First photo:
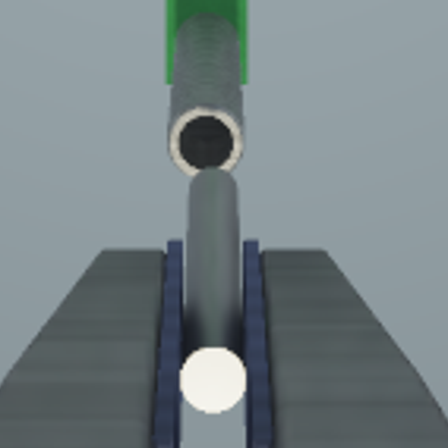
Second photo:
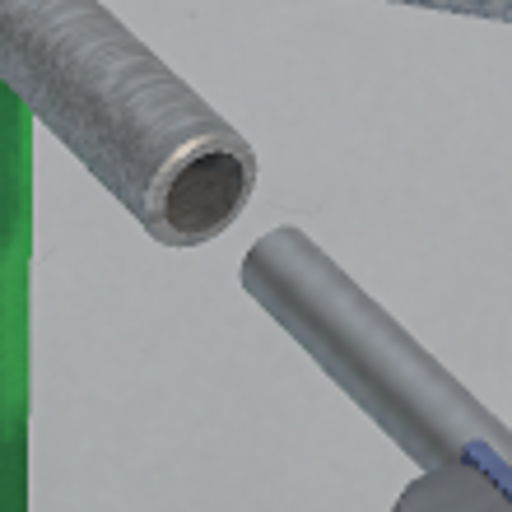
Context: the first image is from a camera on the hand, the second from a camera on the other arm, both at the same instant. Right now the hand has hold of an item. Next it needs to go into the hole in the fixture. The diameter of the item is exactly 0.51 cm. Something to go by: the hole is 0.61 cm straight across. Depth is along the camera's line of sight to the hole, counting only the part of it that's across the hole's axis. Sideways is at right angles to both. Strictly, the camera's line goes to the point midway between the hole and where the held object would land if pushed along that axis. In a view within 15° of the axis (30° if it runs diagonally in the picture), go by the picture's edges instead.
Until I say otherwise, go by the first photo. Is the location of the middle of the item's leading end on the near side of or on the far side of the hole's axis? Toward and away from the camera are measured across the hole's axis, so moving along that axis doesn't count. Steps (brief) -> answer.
The first photo: leading end at (213, 191), hole at (205, 143)
The second photo: leading end at (274, 261), hole at (204, 193)
Let g be the gap along the axis, d the offset away from the first photo's camera, and s the offset to the right in the first photo
s ≈ 0.8 mm
In the first photo it looks 4.6 mm out along the axis: 0.38 g + 0.92 d - 0.01 s = 4.6
In the second photo it looks 6.0 mm out along the axis: 0.74 g - 0.53 d - 0.41 s = 6.0
Solving: g = 9.4 mm, d = 1.1 mm
So: Far side
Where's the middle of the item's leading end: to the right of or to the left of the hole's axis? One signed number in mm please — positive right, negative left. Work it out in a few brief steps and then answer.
Leading end at (213, 191), hole at (205, 143)
Gap along the axis ≈ 9.4 mm
Pushed straight in, it lands at (213, 153)
Its miss has a component of 7.5 px right
Scale that way ≈ 9.12 px/mm
Offset = 7.5 / 9.12 = 0.8 mm
So: 0.8
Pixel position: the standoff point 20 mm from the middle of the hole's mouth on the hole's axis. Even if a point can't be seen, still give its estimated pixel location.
(204, 229)
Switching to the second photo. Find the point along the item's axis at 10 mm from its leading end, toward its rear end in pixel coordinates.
(367, 353)
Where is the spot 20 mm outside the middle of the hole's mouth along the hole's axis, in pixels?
(383, 370)
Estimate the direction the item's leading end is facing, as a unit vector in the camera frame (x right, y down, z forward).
[-0.54, -0.38, 0.75]
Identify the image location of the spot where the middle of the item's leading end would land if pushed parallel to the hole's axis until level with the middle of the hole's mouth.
(194, 182)
